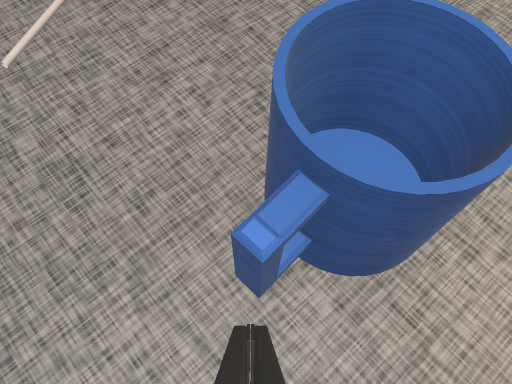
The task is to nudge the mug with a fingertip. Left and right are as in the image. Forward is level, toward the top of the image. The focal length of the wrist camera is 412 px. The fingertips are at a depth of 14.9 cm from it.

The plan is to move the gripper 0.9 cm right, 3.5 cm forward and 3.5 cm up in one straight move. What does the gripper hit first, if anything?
The mug

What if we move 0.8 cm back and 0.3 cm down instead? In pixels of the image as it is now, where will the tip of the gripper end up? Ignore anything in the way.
(250, 367)
